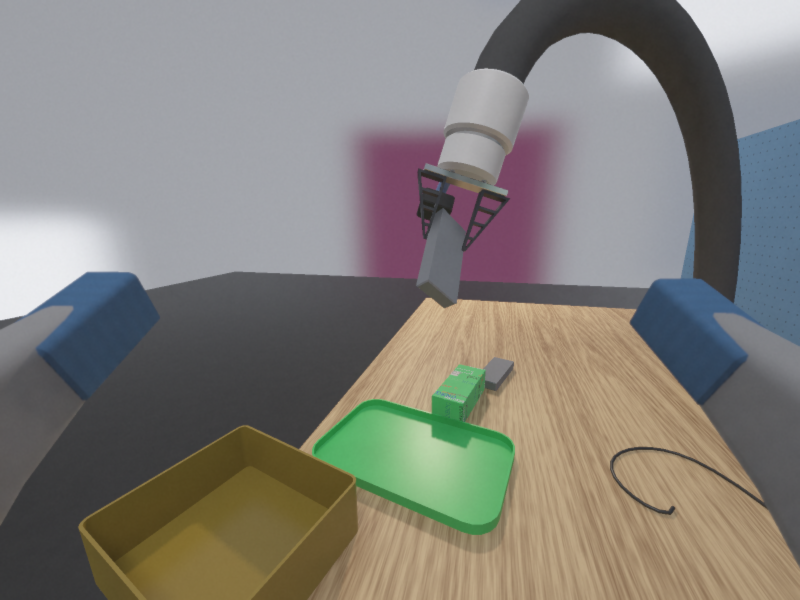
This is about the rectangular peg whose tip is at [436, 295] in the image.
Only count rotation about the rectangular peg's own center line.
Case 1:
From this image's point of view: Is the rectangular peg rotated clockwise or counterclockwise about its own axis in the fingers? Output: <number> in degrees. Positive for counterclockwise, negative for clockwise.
-31
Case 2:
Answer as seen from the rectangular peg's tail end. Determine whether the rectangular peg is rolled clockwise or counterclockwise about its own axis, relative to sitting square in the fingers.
counterclockwise
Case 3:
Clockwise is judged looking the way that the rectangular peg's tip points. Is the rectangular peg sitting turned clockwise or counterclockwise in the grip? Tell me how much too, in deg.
31° counterclockwise
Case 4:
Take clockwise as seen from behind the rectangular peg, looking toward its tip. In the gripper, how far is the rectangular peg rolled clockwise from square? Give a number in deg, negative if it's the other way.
-31
